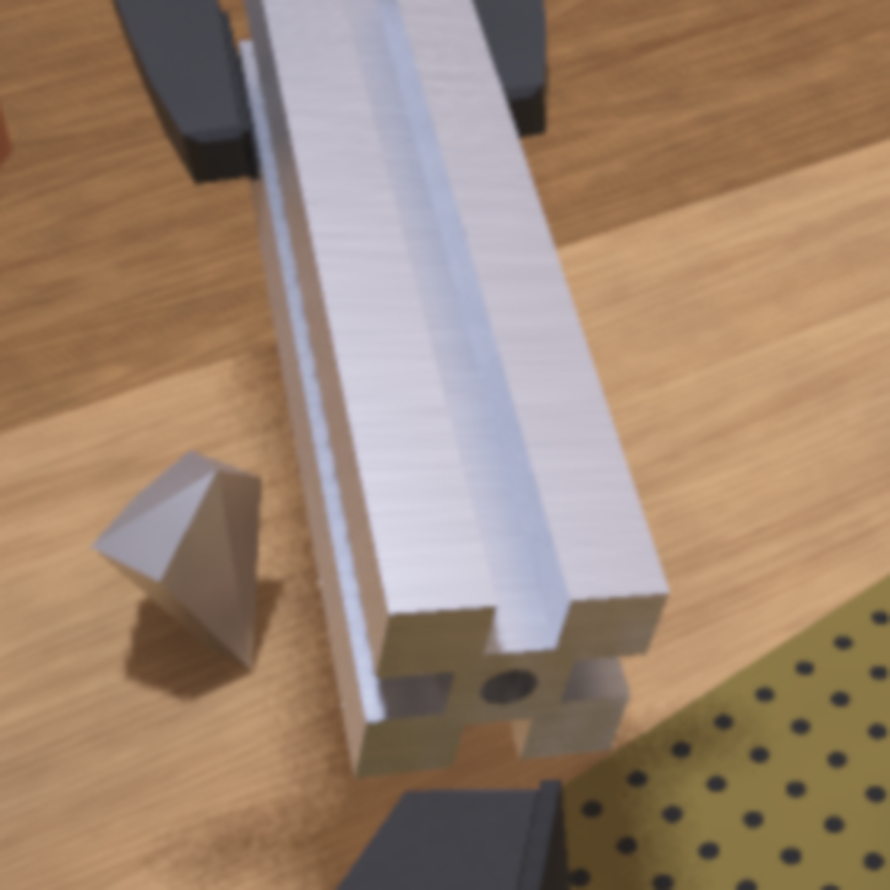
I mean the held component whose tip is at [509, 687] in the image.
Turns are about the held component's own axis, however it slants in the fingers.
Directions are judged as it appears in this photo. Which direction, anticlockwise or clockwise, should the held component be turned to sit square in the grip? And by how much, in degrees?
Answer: 13° anticlockwise
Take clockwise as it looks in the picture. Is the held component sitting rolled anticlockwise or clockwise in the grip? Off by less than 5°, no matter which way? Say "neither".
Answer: Clockwise
